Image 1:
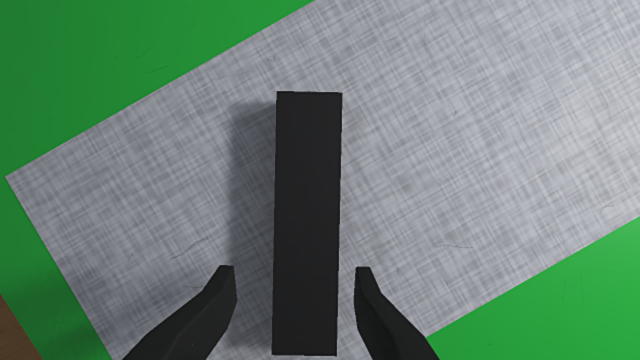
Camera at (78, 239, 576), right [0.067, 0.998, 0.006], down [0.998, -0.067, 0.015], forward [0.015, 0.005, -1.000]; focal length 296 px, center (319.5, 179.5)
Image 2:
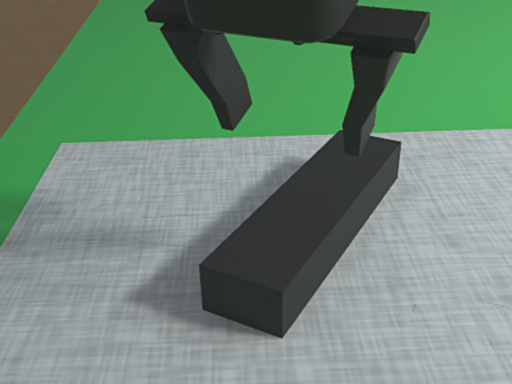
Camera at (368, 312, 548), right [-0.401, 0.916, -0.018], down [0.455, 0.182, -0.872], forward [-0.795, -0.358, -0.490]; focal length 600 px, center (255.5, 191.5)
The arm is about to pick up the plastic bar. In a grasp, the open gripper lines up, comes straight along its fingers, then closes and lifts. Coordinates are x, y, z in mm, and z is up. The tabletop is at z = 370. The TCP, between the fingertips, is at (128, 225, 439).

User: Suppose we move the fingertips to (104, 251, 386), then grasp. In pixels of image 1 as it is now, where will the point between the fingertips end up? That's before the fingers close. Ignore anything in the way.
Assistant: (339, 213)

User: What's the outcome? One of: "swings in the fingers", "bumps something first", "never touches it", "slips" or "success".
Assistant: bumps something first

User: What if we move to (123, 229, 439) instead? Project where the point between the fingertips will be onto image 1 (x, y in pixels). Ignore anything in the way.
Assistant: (303, 273)

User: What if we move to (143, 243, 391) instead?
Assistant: (332, 277)

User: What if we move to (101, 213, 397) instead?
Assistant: (278, 215)

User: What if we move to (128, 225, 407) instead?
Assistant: (299, 263)

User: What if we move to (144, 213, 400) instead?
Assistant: (282, 288)

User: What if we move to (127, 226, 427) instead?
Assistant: (300, 273)

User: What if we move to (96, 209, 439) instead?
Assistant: (256, 218)

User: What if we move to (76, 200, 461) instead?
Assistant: (218, 176)
